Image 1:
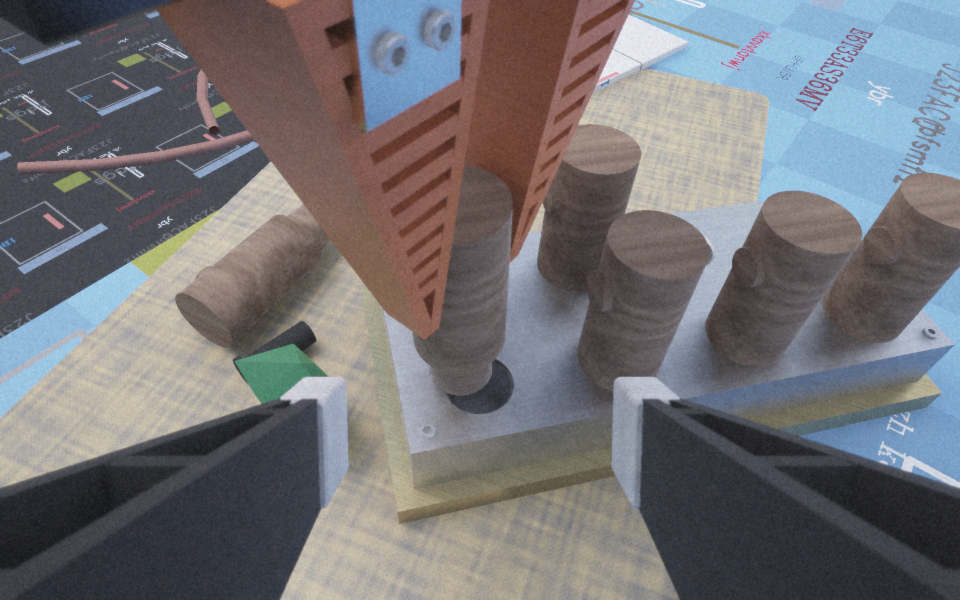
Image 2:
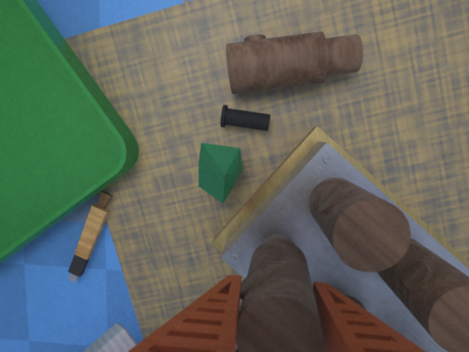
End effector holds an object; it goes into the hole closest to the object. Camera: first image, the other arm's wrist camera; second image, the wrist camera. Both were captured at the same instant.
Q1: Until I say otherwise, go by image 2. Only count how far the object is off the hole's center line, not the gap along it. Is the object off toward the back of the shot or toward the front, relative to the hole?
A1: Toward the front

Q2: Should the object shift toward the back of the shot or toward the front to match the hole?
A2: Toward the back

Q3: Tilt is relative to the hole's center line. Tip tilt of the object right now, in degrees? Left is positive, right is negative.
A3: -4°

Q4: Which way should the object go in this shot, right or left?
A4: It should go left.

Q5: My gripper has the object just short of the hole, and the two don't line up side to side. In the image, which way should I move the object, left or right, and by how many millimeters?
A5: Left, 1.1 mm

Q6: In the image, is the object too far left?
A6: No
